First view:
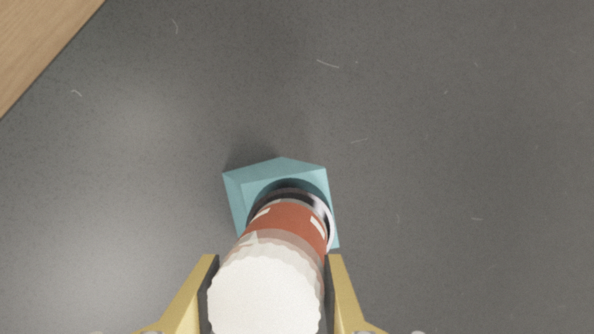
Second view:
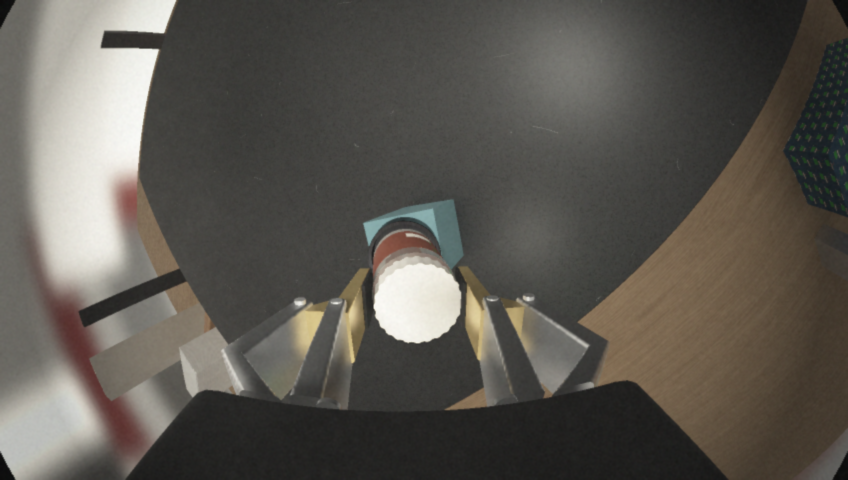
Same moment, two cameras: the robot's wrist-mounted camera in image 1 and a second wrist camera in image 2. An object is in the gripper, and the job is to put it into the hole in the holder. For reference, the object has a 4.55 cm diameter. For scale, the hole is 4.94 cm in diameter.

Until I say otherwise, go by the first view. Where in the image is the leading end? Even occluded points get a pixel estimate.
(289, 234)
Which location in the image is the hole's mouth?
(290, 231)
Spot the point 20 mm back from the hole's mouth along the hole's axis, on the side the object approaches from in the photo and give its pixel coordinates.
(289, 245)
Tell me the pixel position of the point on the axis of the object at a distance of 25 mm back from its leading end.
(282, 252)
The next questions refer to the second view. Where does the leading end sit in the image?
(405, 259)
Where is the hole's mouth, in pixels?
(404, 257)
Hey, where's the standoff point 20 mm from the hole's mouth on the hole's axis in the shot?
(403, 265)
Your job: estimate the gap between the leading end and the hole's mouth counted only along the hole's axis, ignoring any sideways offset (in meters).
0.0050
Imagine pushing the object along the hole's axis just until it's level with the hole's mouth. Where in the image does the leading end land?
(405, 257)
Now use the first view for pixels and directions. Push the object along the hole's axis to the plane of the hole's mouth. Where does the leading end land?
(289, 231)
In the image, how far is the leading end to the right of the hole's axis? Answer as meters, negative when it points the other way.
-0.0006
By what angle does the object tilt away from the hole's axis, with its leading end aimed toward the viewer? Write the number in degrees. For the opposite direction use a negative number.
-2
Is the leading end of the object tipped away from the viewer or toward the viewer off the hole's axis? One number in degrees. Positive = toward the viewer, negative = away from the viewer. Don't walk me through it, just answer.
-2
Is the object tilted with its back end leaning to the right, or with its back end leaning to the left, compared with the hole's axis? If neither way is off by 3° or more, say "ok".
Left
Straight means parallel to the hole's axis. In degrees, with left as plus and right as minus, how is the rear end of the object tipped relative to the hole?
+6°
